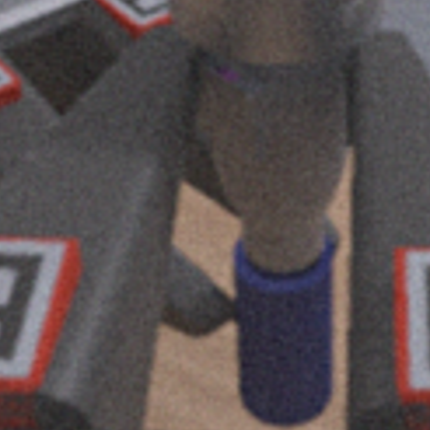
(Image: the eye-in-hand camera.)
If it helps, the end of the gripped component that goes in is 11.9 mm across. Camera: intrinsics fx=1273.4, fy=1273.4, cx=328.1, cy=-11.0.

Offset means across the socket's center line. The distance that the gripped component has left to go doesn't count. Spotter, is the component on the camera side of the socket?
Yes
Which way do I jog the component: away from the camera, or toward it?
away
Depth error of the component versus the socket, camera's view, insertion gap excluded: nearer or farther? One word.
nearer
